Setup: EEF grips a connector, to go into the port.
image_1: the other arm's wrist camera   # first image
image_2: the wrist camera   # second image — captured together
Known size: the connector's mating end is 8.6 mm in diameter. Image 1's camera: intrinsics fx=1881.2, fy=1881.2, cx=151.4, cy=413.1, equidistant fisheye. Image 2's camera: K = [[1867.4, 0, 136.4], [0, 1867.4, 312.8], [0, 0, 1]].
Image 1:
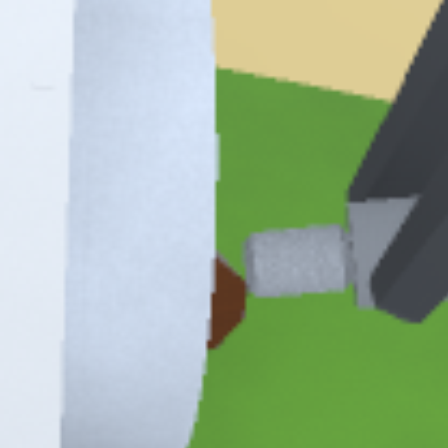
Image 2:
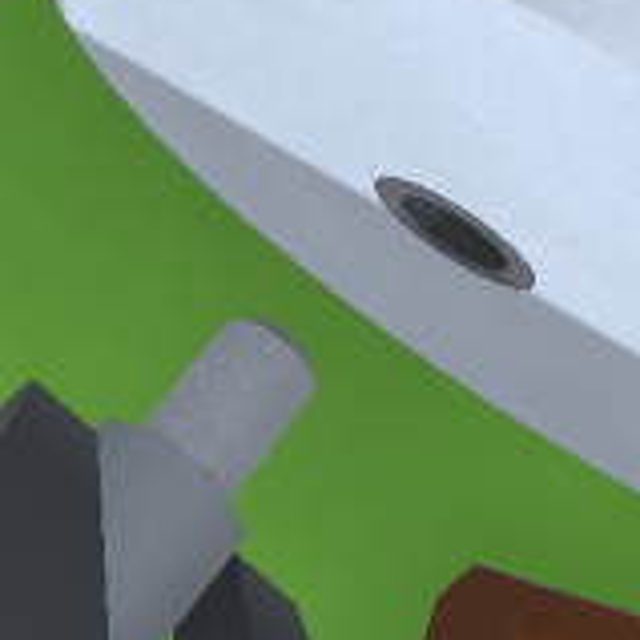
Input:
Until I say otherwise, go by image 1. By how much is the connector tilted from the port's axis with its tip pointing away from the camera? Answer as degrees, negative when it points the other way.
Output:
12

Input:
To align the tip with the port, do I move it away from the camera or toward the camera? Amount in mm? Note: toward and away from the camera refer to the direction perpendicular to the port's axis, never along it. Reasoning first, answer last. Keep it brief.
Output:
Image 1: tip at (245, 266), port at (161, 175)
Image 2: tip at (280, 345), port at (454, 233)
Let g be the gap along the axis, d the offset away from image 1's camera, and s the offset downward in image 1
s ≈ 12.0 mm
In image 1 it looks 10.7 mm out along the axis: 0.99 g - 0.15 d = 10.7
In image 2 it looks -6.2 mm across the axis (right is positive): 0.58 d - 0.82 s = -6.2
Solving: g = 11.8 mm, d = 6.3 mm
Answer: Toward, 6.3 mm

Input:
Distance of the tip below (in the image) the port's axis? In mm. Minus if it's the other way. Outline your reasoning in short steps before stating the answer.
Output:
Tip at (245, 266), port at (161, 175)
Gap along the axis ≈ 11.7 mm
Pushed straight in, it lands at (156, 268)
Its miss has a component of 93.6 px down in the image
Scale that way ≈ 7.82 px/mm
Offset = 93.6 / 7.82 = 12.0 mm
Answer: 12.0
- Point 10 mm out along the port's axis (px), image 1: (239, 173)
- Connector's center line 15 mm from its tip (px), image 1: (359, 255)
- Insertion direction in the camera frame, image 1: [-0.99, 0.04, -0.14]
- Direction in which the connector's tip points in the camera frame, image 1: [-0.99, 0.10, 0.08]
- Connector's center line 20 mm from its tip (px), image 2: (121, 542)
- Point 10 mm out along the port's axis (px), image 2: (376, 347)
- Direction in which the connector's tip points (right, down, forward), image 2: [0.61, -0.72, 0.34]
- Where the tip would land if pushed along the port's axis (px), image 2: (365, 222)
